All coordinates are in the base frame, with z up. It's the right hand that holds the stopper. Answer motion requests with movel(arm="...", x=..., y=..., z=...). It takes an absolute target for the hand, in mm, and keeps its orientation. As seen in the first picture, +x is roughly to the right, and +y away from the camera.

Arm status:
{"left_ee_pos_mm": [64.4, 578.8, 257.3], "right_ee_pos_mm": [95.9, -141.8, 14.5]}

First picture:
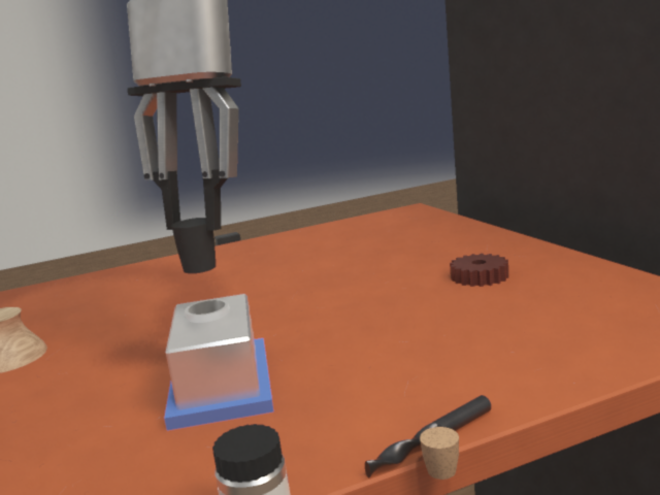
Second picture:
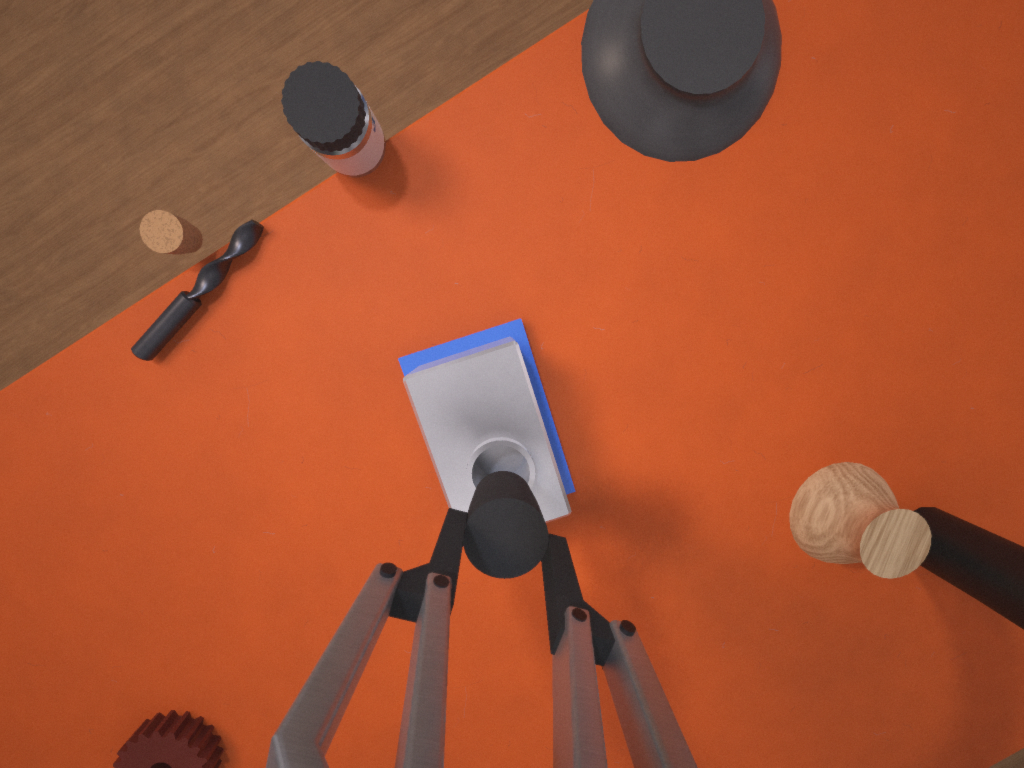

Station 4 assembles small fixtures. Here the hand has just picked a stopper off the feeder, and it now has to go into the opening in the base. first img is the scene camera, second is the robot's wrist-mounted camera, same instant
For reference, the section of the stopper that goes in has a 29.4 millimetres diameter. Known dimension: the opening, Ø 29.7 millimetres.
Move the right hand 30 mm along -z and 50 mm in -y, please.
movel(arm="right", x=95.9, y=-191.8, z=-15.5)
